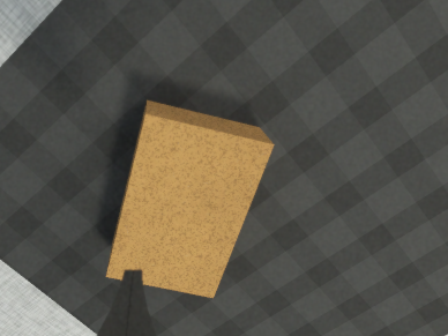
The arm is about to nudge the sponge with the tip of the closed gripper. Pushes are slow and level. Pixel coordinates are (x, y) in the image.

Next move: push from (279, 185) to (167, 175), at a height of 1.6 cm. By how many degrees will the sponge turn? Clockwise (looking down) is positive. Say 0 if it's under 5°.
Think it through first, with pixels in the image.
In the image, it goes mostly left.
The center of mass is at (181, 203).
The push's line passes above the center of mass.
Pushing left, above the center of mass, turns it counterclockwise.
Answer: -34
